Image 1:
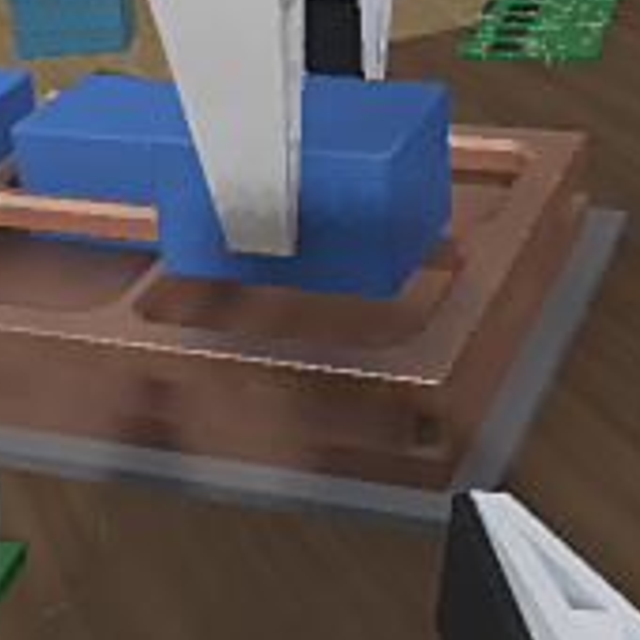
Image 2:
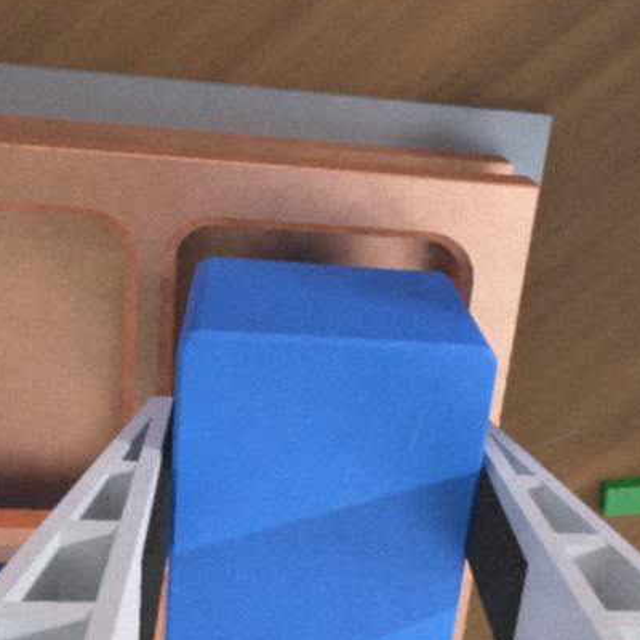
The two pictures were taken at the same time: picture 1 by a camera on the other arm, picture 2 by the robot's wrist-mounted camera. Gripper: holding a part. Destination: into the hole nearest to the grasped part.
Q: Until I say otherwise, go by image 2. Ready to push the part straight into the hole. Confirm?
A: Yes. It's lined up and straight, so push it straight in.
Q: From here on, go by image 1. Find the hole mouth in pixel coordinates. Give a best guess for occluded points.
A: [305, 277]
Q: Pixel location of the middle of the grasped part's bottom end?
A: [309, 244]
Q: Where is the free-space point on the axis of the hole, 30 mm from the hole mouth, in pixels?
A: [293, 145]
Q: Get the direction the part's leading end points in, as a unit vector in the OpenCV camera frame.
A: [0.07, 0.91, 0.42]
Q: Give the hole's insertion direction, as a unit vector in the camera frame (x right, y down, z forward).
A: [0.08, 0.90, 0.42]
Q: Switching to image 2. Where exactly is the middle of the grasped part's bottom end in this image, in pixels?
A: [312, 410]
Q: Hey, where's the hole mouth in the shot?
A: [308, 397]
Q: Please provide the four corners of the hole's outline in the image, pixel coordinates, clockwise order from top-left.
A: [174, 225], [467, 246], [423, 544], [162, 538]
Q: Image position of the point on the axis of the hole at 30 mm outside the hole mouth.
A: [320, 496]
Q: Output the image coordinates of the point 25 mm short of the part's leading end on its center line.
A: [322, 497]
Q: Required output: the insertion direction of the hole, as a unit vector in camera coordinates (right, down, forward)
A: [-0.11, -0.32, 0.94]
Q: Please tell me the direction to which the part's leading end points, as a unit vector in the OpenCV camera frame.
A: [-0.10, -0.32, 0.94]
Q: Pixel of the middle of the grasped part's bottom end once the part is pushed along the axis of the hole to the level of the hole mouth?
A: [310, 388]
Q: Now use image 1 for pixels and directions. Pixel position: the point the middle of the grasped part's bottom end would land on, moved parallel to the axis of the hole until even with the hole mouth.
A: [312, 278]
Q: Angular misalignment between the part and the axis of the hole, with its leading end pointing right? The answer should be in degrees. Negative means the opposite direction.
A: 0
